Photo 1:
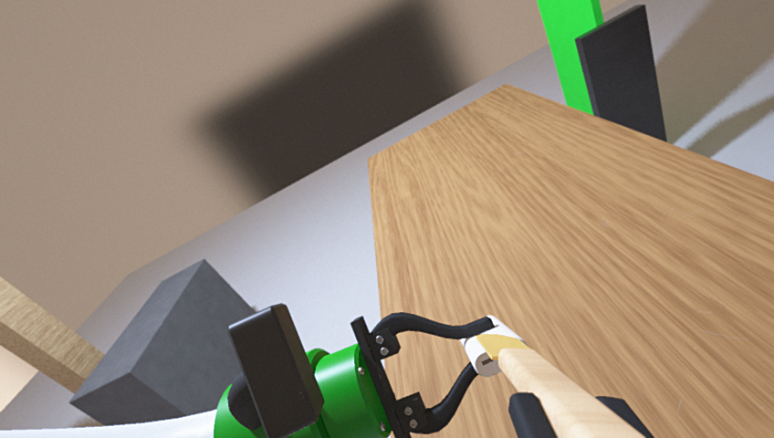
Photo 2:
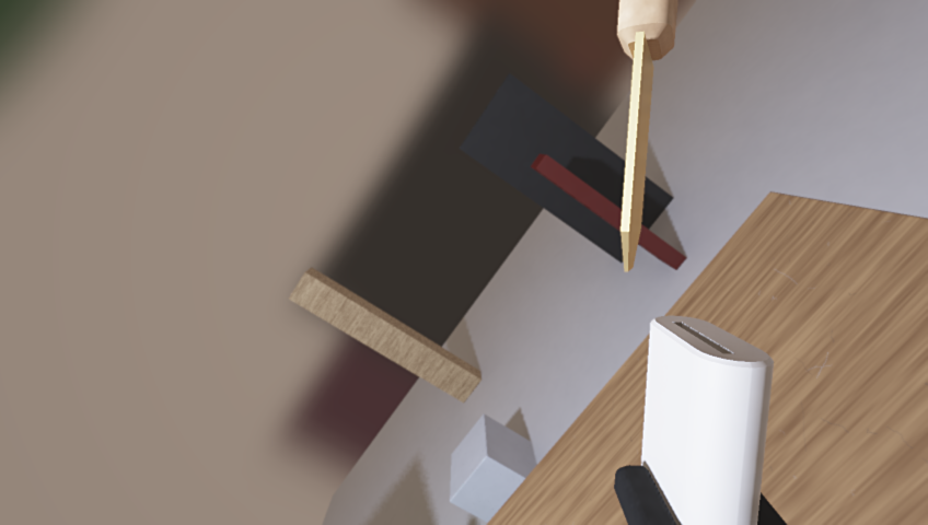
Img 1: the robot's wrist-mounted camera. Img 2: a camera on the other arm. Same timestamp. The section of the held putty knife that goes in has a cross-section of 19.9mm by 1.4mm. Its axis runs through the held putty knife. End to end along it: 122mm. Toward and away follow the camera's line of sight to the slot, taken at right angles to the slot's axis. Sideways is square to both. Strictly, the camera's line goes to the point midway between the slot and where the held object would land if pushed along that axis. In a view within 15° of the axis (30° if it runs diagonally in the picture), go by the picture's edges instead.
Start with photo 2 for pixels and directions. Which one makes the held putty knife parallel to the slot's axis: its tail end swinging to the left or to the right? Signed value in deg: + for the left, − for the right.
1

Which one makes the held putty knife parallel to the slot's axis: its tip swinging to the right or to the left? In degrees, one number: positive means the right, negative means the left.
1

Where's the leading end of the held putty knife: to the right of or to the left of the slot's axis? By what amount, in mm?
Left, 14 mm

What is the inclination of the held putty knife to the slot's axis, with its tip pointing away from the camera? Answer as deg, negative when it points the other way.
-2

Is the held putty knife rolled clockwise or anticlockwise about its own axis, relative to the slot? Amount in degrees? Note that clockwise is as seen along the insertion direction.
Clockwise, 26°

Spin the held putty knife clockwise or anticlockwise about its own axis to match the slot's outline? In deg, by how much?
Anticlockwise, 26°

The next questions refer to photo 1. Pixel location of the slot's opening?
[499, 355]

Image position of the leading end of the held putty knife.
[492, 334]

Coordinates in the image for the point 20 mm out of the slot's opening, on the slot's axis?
[508, 367]

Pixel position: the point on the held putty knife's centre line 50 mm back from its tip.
[523, 365]

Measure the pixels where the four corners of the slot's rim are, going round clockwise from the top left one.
[481, 361], [516, 346], [518, 350], [483, 365]

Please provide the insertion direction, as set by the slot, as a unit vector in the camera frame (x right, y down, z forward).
[0.07, 0.11, 0.99]

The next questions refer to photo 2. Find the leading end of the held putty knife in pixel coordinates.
[628, 269]

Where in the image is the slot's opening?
[700, 335]

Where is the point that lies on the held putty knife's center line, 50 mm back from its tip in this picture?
[649, 8]

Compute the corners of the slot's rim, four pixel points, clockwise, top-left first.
[672, 321], [681, 321], [735, 353], [722, 353]

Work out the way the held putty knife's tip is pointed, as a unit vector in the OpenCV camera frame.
[-0.04, 0.99, 0.11]

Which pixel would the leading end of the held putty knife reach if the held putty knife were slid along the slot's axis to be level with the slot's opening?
[625, 334]

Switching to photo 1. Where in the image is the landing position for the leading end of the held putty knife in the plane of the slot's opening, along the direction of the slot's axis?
[487, 329]

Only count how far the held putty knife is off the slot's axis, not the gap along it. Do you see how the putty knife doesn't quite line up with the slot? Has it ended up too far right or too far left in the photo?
It's ended up too far left.
